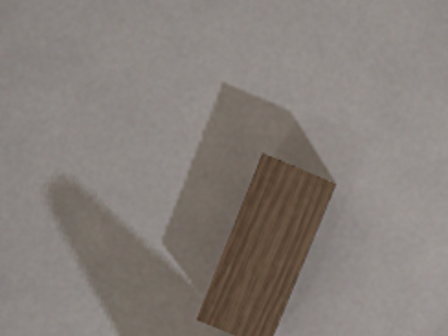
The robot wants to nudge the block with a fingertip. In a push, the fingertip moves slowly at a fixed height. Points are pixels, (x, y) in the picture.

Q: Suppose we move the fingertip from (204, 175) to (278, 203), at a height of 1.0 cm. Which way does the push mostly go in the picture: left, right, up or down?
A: right

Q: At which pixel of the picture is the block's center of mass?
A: (268, 249)

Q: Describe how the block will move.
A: It slides, and turns clockwise by about 30° (seen from above).
